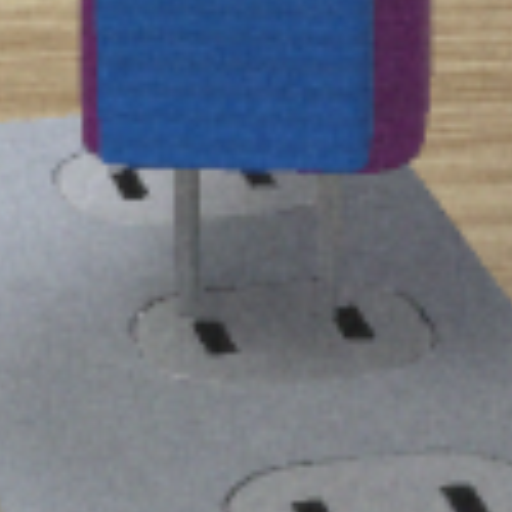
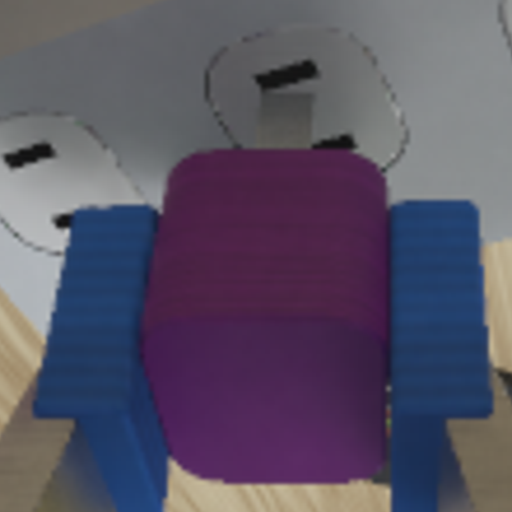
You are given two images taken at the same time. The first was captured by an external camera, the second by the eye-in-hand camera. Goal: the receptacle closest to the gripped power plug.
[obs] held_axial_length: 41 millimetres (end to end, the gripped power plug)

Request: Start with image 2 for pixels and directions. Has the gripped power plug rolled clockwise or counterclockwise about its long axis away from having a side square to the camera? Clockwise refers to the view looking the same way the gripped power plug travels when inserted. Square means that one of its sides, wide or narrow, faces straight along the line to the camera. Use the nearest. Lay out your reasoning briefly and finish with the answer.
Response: Across its tip, its midline runs from (266, 135) to (316, 134)
Square to the camera, that would run from (265, 132) to (316, 136)
So it's rolled about 7° counterclockwise
Final answer: Counterclockwise
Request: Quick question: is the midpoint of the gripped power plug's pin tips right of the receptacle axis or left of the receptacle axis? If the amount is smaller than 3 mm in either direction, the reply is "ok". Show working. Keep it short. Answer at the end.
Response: Tip at (291, 134), receptacle at (307, 113)
Gap along the axis ≈ 1.2 mm
Pushed straight in, it lands at (291, 128)
Its miss has a component of 14.2 px left
Scale that way ≈ 8.09 px/mm
Offset = 14.2 / 8.09 = 1.8 mm
Final answer: ok
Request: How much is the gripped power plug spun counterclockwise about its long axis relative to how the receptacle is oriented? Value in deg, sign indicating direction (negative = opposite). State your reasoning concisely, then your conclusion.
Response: Across its tip, its midline runs from (266, 135) to (316, 134)
Matched to the receptacle, that would run from (268, 141) to (314, 128)
So it's rolled about 19° clockwise
Final answer: -19
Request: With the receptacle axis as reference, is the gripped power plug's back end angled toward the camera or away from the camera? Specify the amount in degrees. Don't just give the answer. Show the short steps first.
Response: Tip at (291, 134)
30 mm back along its center line: (276, 326)
If it were straight, that would be at (276, 326)
The difference has a component of 0.2 px toward the camera
At about 5.75 px/mm, that's 0.2 / 5.75 = 0.0 mm
Its back end leans asin(0.0 / 30) = 0° that way
Final answer: 0°
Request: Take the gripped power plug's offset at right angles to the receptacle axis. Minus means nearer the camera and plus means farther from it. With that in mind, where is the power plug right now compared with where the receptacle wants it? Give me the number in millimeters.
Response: +2.7 mm
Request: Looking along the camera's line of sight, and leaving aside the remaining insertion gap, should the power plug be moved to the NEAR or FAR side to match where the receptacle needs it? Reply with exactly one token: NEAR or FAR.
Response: NEAR
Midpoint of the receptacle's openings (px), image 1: (283, 330)
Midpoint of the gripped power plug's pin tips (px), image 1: (257, 307)
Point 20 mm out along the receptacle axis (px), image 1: (283, 123)
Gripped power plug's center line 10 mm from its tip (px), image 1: (257, 205)
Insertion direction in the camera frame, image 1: [0.00, 0.92, 0.39]
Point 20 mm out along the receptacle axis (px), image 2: (299, 233)
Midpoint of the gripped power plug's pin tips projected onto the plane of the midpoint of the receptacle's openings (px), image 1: (257, 319)
